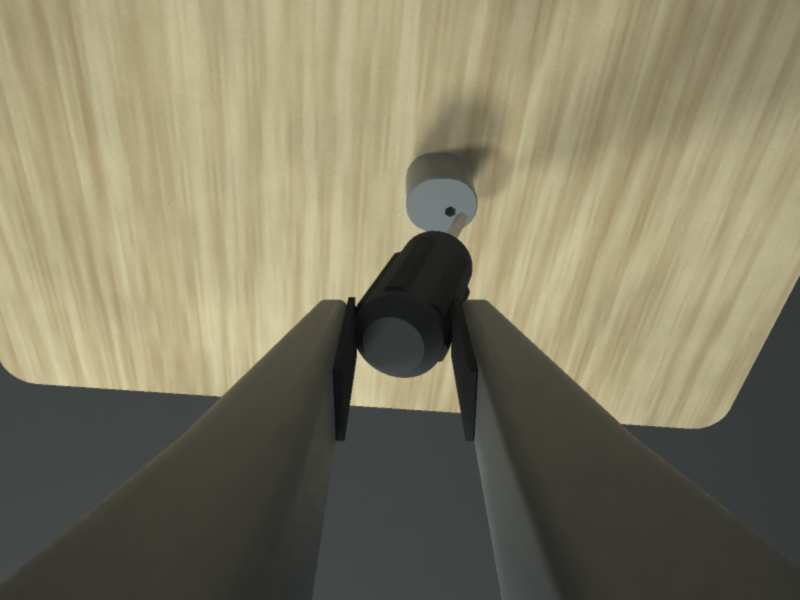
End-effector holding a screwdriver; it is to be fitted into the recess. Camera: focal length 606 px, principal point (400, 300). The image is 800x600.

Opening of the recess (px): (450, 211)
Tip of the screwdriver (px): (461, 217)
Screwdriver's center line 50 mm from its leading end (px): (425, 285)
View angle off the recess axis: 25.1°
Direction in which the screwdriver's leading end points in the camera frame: [0.25, -0.42, 0.87]
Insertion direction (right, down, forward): [0.00, -0.54, 0.84]

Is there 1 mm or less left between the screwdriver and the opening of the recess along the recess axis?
No
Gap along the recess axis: 11 mm
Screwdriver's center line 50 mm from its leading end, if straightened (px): (480, 312)
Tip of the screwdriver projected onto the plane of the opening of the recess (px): (458, 201)
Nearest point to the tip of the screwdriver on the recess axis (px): (452, 227)

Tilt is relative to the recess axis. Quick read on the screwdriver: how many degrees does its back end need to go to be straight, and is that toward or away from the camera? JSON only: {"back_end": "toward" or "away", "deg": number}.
{"back_end": "away", "deg": 9.9}

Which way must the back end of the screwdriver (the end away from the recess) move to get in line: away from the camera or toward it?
Away from the camera

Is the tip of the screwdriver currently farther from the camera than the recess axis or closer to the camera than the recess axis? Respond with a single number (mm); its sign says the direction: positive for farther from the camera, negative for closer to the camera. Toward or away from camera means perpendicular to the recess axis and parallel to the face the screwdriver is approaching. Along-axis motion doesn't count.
-3

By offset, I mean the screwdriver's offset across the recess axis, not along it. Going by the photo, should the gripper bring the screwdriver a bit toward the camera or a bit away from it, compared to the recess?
A bit away from the camera, 3 mm.

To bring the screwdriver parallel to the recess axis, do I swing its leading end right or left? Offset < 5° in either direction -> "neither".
Left

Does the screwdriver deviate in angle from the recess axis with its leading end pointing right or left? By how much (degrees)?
Right, 12.7°
